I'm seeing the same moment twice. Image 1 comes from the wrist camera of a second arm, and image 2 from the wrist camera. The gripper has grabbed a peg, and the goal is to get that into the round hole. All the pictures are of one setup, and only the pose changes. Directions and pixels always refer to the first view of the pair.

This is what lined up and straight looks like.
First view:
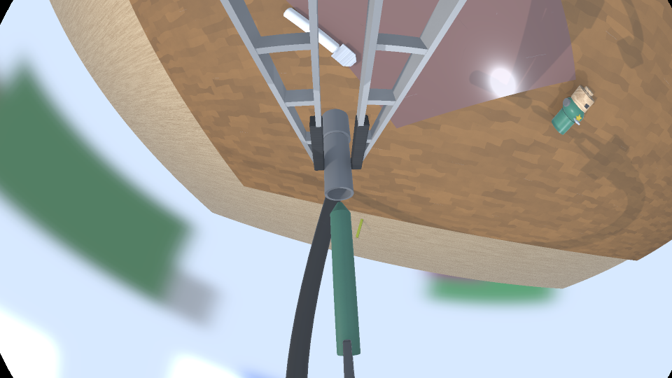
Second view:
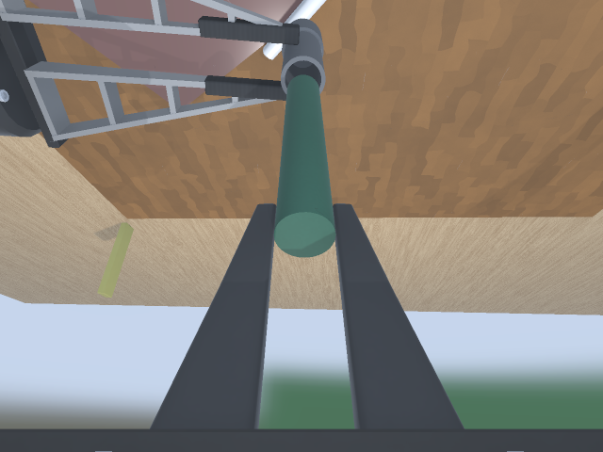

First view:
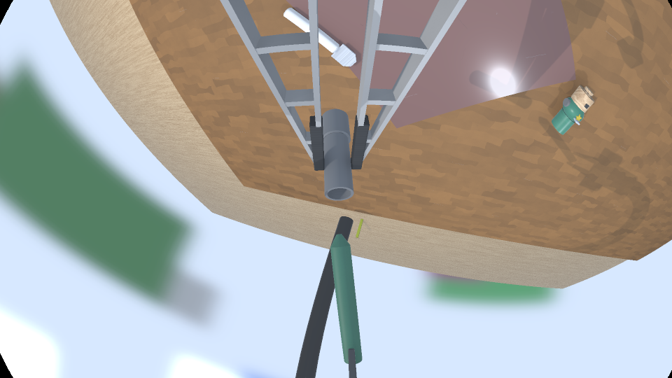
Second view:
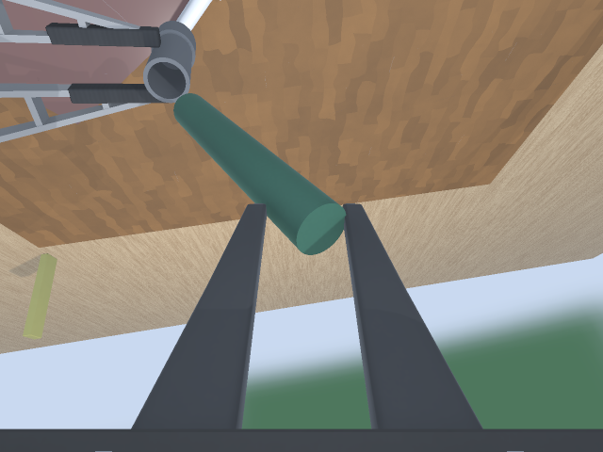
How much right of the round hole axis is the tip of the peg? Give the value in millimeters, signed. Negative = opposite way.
-2
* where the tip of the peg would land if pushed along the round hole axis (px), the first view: [337, 199]

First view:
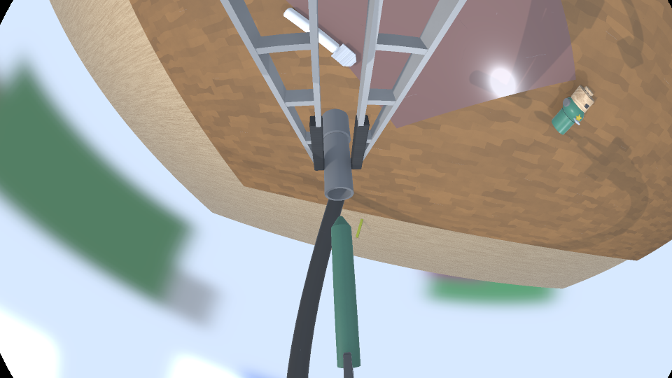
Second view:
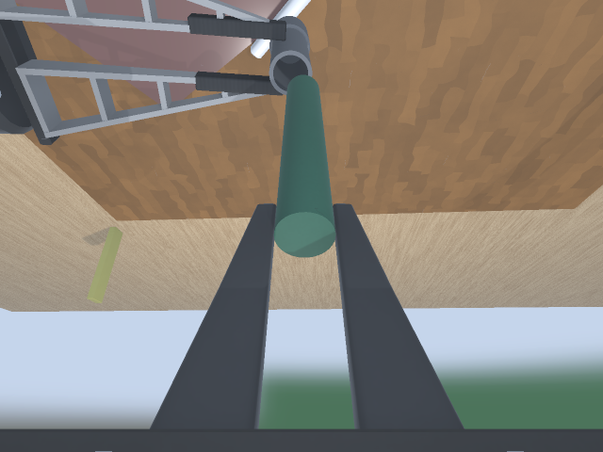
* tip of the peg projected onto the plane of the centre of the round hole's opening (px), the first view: [339, 197]

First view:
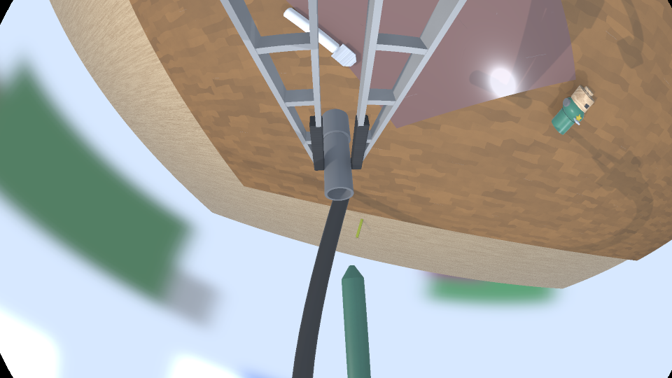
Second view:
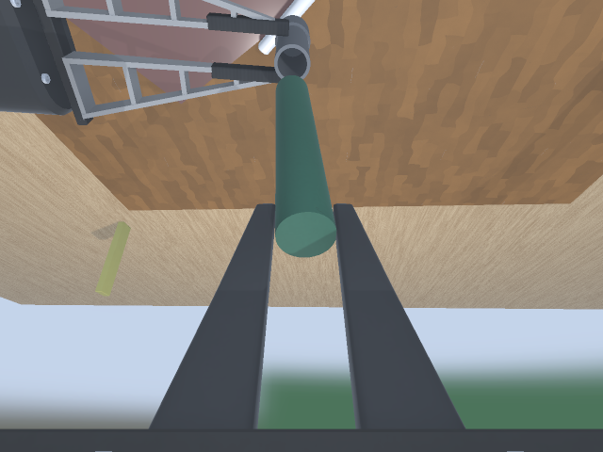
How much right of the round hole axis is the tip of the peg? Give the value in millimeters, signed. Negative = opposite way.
+5
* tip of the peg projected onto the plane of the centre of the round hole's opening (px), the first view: [346, 193]

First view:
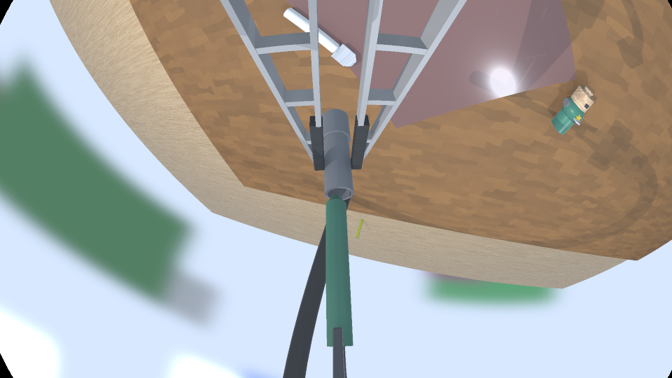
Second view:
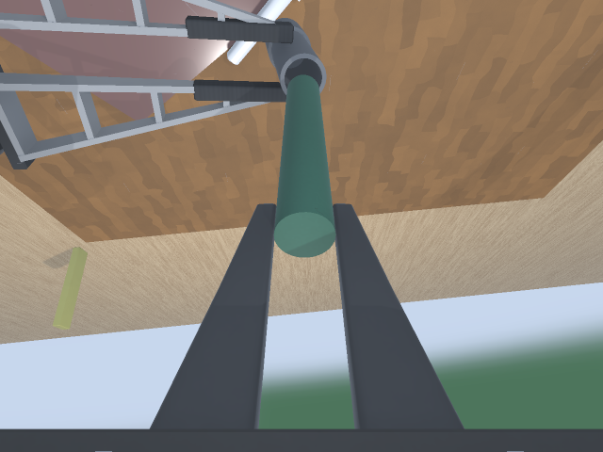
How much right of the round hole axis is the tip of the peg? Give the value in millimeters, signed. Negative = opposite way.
-2
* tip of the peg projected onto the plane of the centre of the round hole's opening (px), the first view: [335, 194]

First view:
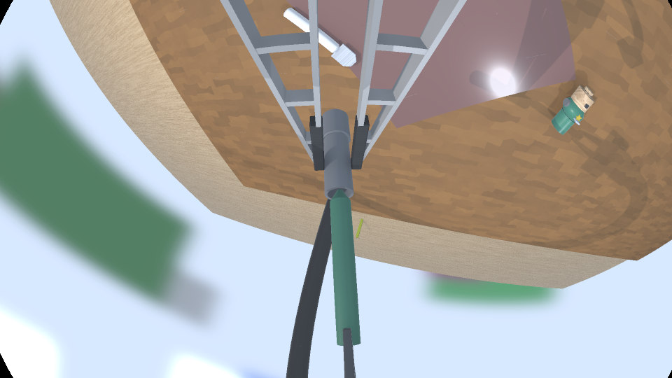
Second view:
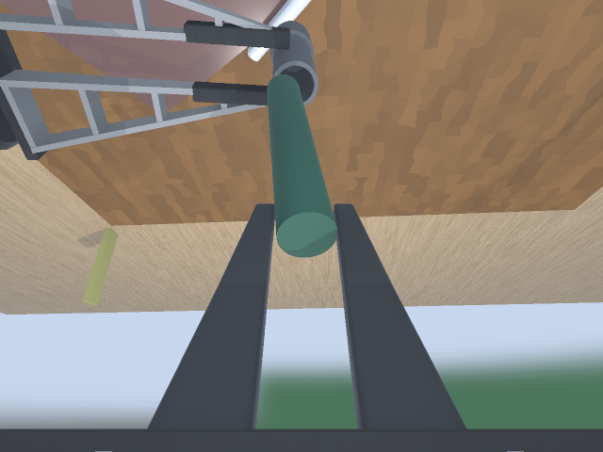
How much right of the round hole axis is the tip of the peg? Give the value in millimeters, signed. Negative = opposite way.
0
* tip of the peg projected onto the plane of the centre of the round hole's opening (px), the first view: [339, 190]
